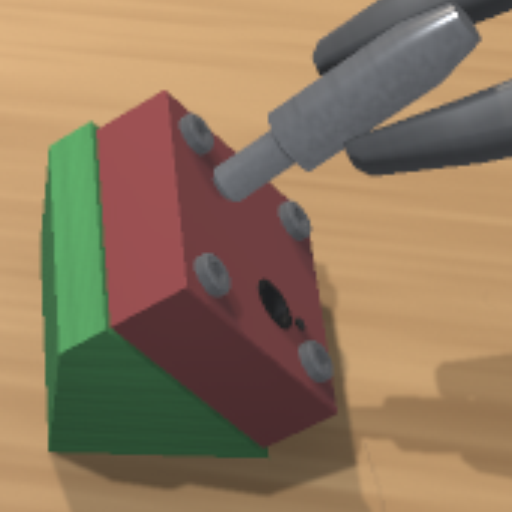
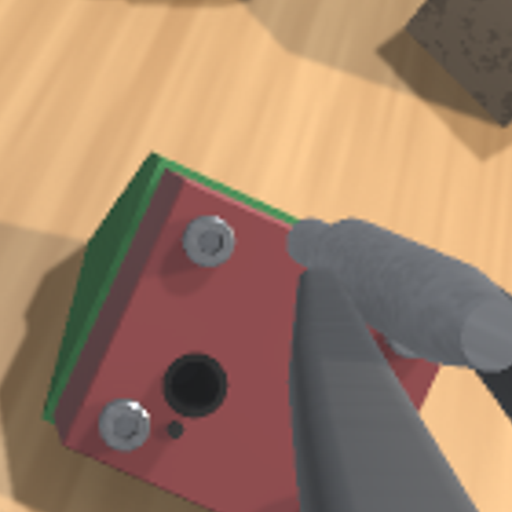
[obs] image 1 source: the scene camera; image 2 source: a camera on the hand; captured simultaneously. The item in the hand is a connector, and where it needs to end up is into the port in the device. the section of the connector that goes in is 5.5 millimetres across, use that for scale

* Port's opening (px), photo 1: [274, 304]
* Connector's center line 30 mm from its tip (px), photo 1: [412, 58]
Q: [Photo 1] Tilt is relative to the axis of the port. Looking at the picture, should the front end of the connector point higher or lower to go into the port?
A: higher
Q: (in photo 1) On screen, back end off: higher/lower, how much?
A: Higher, 5°
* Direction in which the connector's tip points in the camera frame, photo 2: [-0.17, -0.08, 0.98]
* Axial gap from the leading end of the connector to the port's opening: 6.9 mm
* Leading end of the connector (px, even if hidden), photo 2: [306, 240]
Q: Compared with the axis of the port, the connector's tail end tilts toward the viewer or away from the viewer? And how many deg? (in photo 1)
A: Away, 5 degrees
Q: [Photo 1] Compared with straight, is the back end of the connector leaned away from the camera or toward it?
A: Away from the camera
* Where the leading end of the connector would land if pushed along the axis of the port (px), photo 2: [289, 230]
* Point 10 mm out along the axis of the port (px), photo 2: [213, 410]
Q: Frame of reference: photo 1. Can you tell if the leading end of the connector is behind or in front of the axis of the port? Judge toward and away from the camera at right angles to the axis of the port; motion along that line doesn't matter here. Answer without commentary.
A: In front
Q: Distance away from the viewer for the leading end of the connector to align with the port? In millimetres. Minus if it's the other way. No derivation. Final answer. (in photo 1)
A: 12.9
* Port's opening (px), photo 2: [195, 385]
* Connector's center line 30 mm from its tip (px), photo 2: [445, 310]
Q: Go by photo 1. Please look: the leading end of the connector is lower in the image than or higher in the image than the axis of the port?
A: Higher
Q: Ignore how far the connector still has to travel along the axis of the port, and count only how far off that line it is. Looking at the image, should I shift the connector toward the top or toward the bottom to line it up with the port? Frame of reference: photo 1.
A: Shift it toward the bottom of the image.
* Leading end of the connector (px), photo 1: [222, 188]
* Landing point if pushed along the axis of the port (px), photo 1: [179, 211]
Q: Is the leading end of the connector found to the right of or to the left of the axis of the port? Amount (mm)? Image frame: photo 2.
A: Right, 11.2 mm
